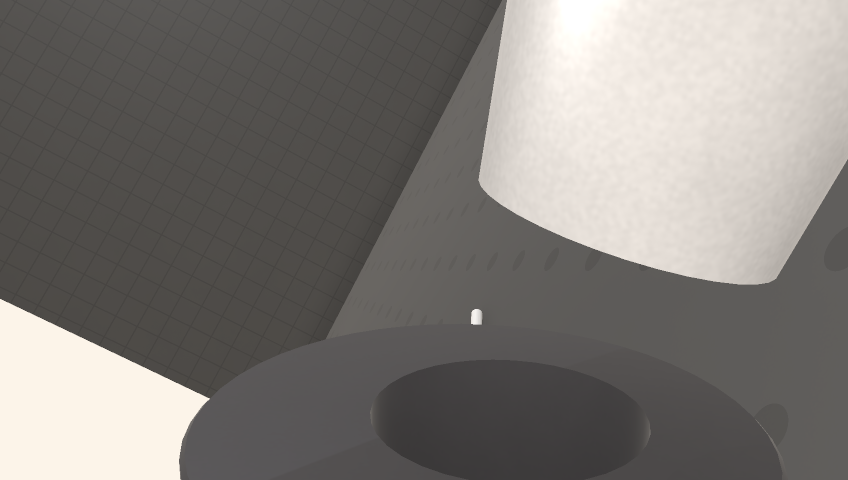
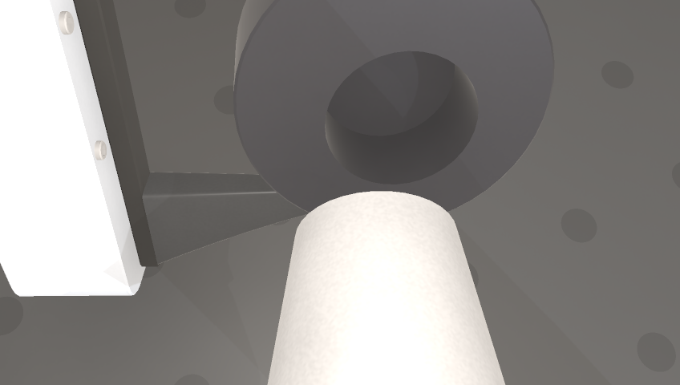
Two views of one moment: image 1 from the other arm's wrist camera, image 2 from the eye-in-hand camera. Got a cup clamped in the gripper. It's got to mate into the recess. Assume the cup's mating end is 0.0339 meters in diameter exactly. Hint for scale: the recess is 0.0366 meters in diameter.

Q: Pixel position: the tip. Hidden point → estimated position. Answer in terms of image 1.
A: [623, 219]
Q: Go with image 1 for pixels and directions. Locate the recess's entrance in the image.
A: [507, 411]
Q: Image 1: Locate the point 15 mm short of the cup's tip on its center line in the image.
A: [669, 89]
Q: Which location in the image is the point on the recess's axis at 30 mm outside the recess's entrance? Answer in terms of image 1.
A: [516, 189]
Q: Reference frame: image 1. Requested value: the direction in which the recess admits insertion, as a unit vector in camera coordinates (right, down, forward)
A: [-0.01, 0.97, 0.23]
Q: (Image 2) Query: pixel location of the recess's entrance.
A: [402, 122]
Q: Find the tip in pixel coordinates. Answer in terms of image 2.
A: [375, 240]
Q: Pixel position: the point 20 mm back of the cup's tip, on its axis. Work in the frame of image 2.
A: [380, 328]
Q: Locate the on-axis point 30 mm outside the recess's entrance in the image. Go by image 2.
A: [429, 202]
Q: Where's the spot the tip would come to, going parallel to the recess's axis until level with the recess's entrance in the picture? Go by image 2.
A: [358, 162]
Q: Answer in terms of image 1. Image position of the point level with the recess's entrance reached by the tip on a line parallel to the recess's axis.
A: [607, 448]
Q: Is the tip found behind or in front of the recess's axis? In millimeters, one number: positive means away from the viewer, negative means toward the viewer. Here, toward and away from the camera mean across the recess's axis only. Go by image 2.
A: 7.6
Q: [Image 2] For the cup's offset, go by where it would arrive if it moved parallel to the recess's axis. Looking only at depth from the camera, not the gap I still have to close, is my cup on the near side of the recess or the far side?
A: It's on the far side.
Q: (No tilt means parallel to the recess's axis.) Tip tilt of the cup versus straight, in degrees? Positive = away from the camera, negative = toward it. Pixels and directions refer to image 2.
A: -12°
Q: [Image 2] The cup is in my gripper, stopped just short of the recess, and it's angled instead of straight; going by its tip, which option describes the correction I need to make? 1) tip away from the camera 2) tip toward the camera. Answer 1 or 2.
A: 1
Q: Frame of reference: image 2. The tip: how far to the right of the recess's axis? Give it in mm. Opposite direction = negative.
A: -12.6
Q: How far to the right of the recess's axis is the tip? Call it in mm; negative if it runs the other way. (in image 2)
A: -12.6
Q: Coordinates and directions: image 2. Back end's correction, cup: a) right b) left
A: a
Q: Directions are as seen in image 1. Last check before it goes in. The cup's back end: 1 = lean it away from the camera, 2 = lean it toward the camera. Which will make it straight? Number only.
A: 1
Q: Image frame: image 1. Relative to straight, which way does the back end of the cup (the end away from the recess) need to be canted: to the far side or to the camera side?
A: Far side
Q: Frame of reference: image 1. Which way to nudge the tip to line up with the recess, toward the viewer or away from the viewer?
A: away
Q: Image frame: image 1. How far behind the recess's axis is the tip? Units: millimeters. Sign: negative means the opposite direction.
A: -7.6
